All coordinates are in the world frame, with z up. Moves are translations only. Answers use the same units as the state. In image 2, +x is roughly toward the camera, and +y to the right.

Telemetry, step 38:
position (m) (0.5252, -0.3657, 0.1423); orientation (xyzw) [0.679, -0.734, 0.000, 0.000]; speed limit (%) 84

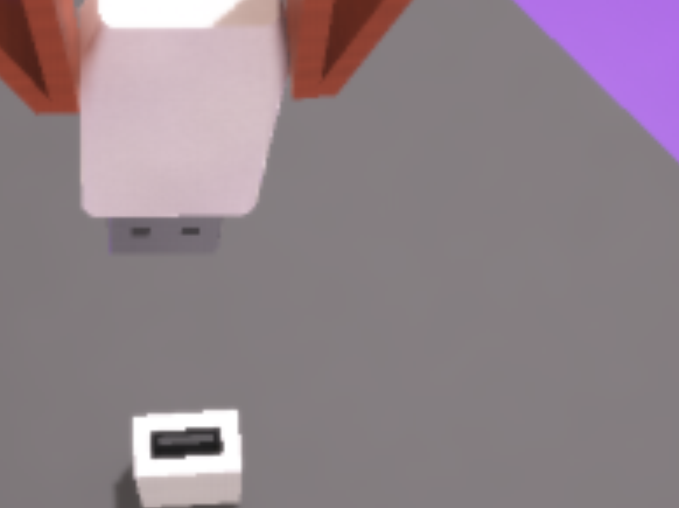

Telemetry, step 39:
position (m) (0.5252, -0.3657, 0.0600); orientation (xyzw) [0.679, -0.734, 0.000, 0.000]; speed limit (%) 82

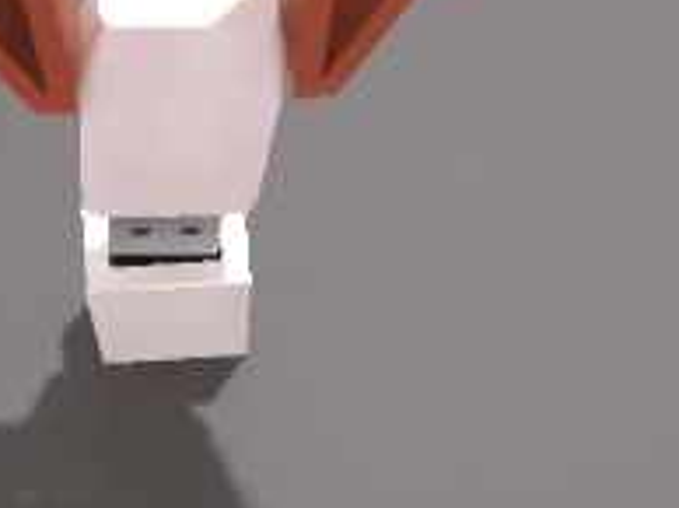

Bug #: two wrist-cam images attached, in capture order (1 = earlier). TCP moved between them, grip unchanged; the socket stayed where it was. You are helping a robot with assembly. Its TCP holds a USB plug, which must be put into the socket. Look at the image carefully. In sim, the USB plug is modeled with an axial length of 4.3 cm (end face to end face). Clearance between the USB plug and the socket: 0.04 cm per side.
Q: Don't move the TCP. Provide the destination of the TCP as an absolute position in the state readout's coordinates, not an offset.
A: (0.5252, -0.3657, 0.0600)

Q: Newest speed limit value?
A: 82%
